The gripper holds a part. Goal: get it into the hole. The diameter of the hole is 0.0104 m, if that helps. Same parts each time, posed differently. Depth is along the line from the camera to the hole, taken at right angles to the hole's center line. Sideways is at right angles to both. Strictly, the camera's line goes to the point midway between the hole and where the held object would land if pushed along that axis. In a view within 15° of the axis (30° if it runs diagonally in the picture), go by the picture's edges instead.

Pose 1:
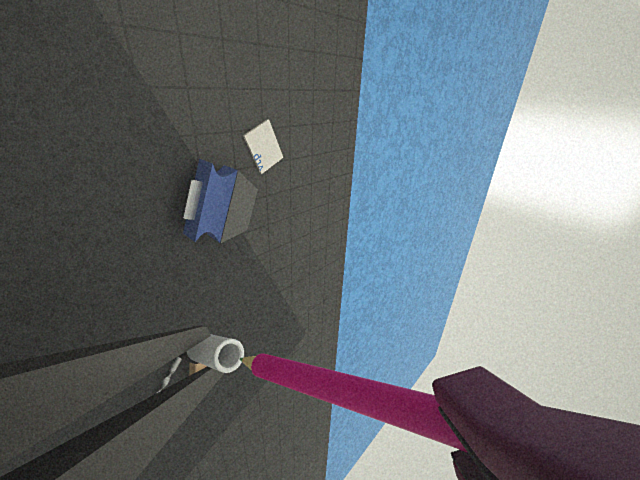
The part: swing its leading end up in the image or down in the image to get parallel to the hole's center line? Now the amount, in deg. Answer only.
0°
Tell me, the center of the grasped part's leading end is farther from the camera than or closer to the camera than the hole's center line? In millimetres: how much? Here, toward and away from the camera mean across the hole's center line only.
0.0 mm
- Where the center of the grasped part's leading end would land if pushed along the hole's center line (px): [229, 355]

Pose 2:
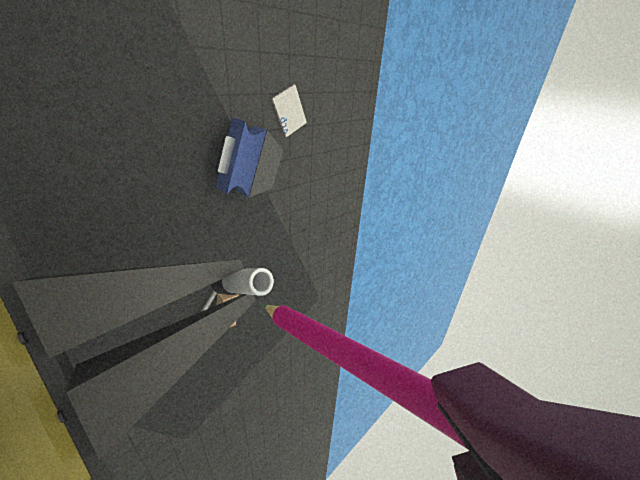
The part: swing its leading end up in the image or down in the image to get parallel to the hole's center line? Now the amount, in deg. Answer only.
10° down
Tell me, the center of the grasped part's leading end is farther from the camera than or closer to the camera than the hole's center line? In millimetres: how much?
7.4 mm closer
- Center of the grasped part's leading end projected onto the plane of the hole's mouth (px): [246, 302]

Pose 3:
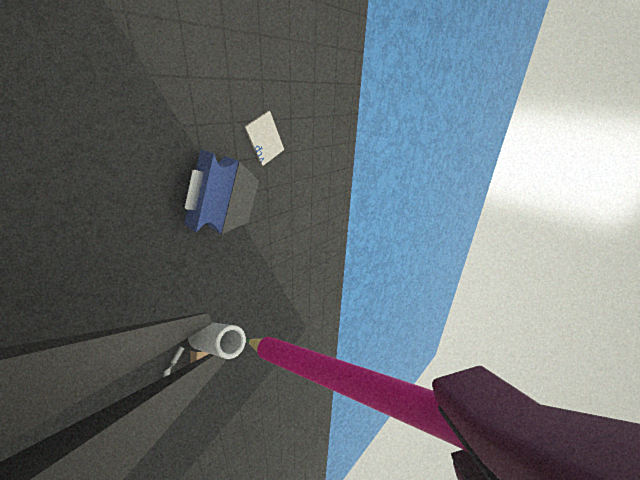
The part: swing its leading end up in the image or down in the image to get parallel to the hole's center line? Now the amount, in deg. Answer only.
5° down
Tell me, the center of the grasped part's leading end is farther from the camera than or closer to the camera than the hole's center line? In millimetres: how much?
2.6 mm farther
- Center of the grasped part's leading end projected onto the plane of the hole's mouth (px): [237, 338]

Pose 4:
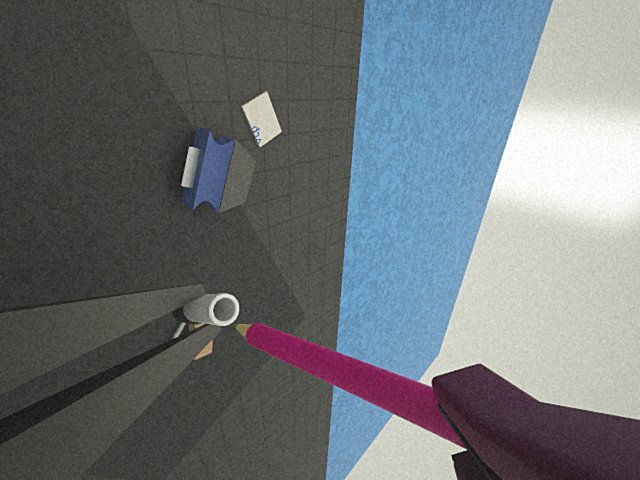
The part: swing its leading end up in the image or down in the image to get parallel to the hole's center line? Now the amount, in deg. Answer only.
8° down
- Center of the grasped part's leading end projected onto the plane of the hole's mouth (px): [223, 323]

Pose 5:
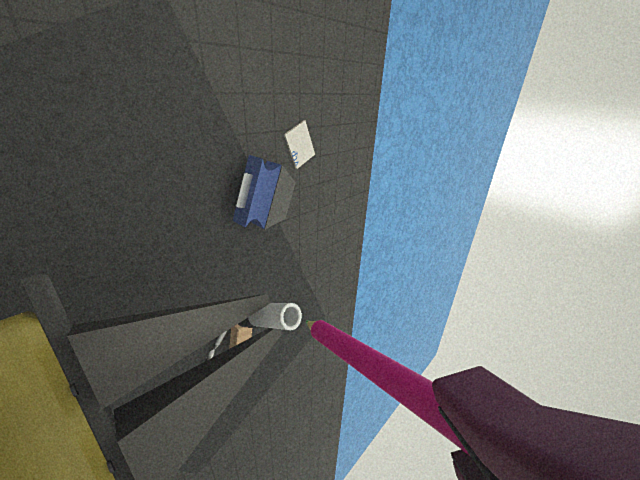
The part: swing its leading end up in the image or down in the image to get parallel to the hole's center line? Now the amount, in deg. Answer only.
10° down
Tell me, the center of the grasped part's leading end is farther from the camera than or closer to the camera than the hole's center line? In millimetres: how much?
3.4 mm closer
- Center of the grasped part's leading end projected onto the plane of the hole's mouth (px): [286, 319]

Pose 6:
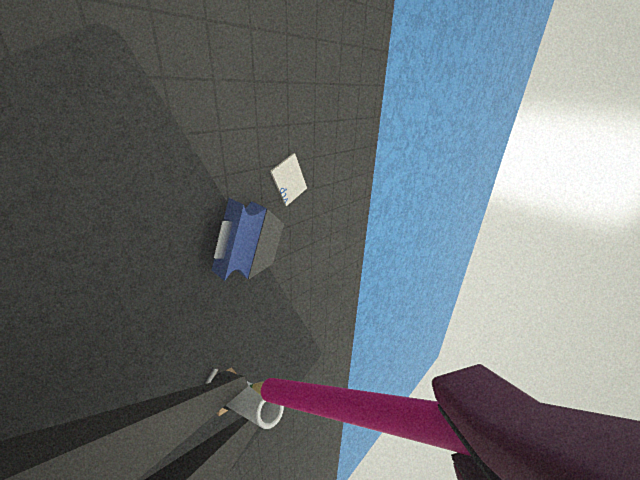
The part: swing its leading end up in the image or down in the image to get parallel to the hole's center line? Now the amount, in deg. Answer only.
5° up
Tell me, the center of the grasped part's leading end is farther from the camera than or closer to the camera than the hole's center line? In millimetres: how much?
17.1 mm closer
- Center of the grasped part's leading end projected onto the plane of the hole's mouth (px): [248, 384]

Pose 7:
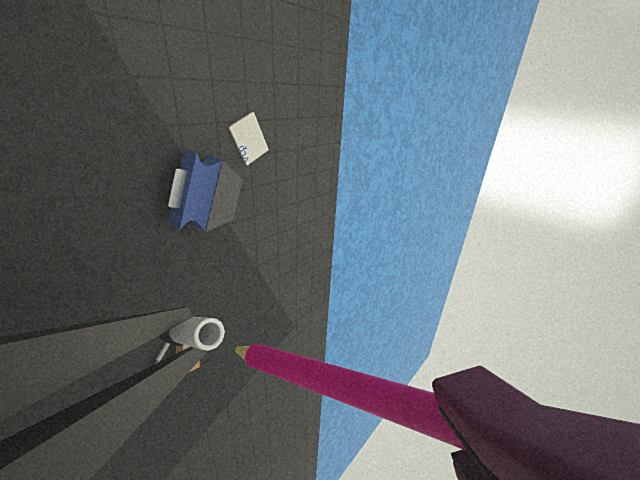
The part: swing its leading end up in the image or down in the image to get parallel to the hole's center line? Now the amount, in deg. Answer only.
3° down
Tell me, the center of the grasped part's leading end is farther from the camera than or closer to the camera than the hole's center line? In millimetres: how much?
3.1 mm farther
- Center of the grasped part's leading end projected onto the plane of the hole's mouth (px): [213, 343]
